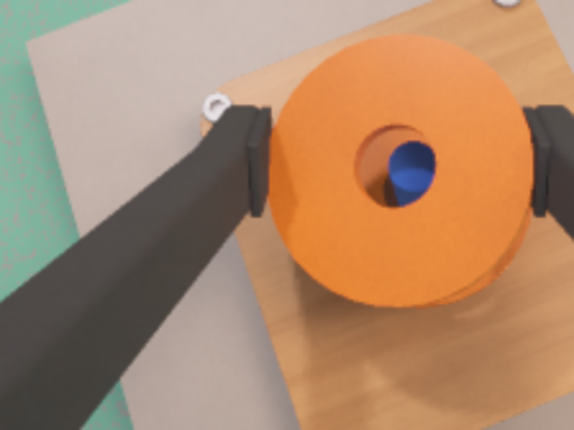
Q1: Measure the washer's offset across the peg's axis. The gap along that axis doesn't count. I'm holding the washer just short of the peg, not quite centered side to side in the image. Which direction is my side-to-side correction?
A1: Rightward.
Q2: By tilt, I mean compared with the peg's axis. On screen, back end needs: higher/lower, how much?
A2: Higher, 4°
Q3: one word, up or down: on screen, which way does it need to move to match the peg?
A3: up
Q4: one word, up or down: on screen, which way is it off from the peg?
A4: down
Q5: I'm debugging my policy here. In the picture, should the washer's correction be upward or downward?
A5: Upward
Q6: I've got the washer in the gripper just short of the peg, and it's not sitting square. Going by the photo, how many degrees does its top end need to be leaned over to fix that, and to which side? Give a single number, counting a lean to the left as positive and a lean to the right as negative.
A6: -10°
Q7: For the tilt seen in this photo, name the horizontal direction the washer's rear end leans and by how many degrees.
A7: Left, 10°
